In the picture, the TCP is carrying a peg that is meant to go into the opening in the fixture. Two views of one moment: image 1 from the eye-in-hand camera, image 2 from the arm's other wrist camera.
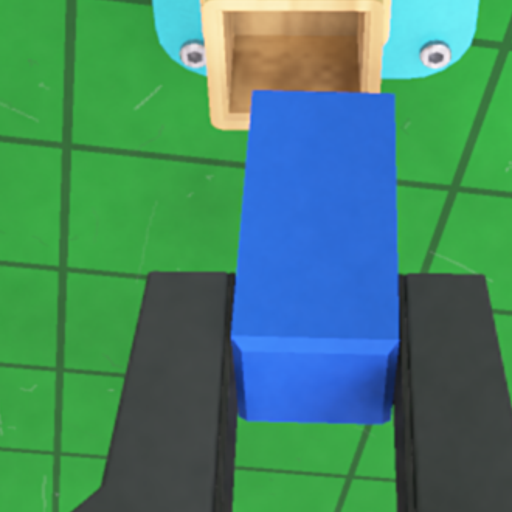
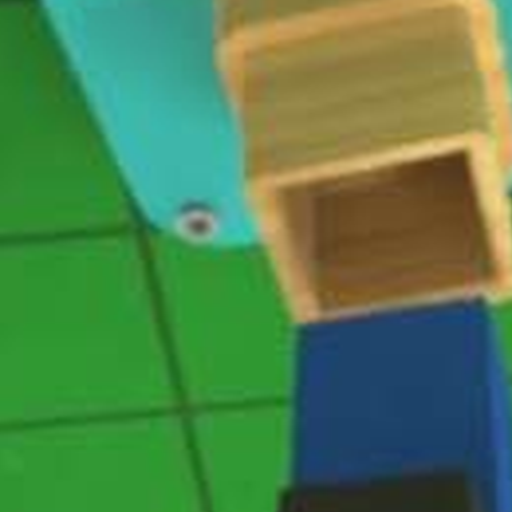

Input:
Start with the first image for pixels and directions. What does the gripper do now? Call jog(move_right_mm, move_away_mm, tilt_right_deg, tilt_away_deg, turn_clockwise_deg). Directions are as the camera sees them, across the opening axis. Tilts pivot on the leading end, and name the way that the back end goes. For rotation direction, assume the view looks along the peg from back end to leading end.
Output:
jog(-3.3, 0.2, 2, -4, 0)
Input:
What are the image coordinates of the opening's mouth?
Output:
[294, 67]
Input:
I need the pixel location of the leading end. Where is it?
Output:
[323, 131]
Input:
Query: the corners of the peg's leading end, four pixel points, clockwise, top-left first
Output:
[262, 90], [385, 93], [379, 170], [265, 167]
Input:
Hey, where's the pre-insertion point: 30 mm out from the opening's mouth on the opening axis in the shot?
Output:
[290, 269]
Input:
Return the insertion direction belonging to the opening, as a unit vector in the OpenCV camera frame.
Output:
[-0.01, -0.70, 0.71]
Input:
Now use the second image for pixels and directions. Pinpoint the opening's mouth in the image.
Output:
[389, 241]
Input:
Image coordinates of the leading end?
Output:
[410, 361]
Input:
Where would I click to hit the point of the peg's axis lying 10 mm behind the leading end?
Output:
[411, 458]
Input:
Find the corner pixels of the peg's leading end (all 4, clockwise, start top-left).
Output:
[312, 320], [475, 296], [502, 400], [350, 422]
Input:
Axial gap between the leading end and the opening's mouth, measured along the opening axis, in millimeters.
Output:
10.7 mm
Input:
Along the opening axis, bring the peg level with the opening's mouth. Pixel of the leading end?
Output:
[399, 266]
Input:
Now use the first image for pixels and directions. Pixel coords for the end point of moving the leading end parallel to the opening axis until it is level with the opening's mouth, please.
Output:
[322, 67]
